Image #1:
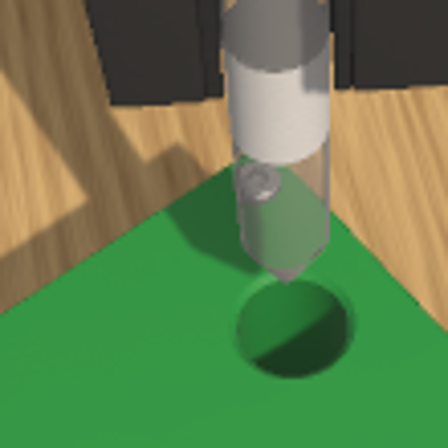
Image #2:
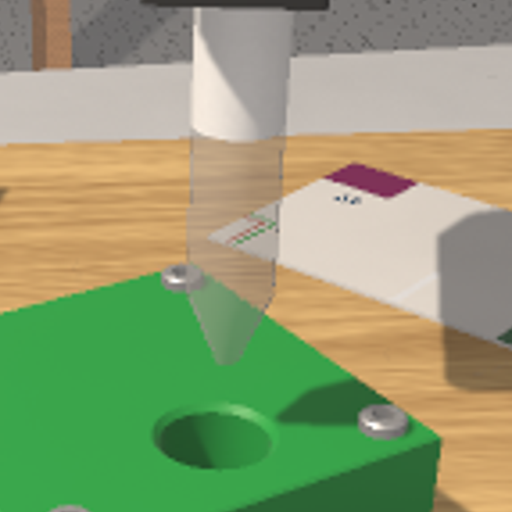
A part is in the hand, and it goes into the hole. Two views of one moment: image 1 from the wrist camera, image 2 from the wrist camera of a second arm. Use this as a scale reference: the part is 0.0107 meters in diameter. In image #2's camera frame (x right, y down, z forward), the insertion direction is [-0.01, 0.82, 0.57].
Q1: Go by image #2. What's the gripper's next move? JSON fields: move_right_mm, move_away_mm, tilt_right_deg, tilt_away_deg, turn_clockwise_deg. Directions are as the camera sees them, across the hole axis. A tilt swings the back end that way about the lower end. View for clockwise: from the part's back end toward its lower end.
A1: {"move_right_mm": -1.0, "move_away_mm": -0.4, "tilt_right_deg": 0, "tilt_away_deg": 0, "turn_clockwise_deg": 0}
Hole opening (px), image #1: (292, 323)
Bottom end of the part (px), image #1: (286, 273)
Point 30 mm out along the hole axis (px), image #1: (285, 190)
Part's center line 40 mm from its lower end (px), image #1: (277, 67)
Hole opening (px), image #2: (215, 435)
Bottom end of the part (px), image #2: (226, 360)
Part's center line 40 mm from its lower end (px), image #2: (242, 41)
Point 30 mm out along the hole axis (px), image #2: (225, 217)
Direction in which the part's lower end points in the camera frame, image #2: [-0.01, 0.82, 0.57]
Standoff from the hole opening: 0.0107 m
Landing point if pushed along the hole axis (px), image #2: (223, 433)
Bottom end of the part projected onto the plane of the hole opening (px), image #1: (289, 317)

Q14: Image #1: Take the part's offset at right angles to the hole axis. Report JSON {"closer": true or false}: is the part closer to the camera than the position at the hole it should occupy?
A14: {"closer": false}

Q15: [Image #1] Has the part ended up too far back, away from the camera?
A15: Yes
